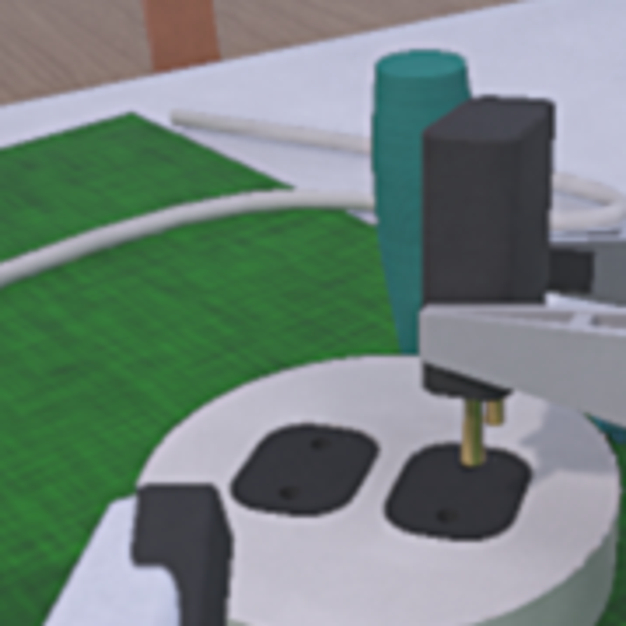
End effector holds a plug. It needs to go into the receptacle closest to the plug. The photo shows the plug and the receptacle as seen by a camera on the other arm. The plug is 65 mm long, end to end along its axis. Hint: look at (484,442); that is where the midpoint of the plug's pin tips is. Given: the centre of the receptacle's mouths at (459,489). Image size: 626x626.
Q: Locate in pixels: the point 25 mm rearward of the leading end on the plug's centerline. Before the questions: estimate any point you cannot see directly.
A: (487,327)
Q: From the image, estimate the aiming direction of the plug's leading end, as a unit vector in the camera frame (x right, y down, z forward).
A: [-0.01, 0.87, 0.49]
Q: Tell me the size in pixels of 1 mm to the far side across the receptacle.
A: 2.8
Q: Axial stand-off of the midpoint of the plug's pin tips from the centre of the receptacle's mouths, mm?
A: 10.8 mm
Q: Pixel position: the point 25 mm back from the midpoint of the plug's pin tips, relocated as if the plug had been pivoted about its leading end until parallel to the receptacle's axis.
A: (483,334)
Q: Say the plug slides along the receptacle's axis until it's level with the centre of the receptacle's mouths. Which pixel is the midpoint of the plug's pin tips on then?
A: (484,485)
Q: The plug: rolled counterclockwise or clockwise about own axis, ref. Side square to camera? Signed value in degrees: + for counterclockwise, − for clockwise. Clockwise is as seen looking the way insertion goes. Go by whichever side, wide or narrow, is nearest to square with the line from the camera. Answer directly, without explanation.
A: -13
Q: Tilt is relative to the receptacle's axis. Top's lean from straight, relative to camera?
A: 8° away from the camera.
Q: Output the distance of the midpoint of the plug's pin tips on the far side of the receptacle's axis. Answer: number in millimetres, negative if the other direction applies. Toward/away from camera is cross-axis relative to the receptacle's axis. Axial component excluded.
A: 1.3
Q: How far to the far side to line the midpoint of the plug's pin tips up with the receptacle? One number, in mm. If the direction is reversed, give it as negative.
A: -1.3
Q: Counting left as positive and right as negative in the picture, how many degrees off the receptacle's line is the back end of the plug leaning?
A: -2°
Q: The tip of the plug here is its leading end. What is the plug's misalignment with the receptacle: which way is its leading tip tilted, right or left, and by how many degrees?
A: Left, 2 degrees
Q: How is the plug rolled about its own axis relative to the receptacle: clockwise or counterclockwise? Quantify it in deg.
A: 0 deg
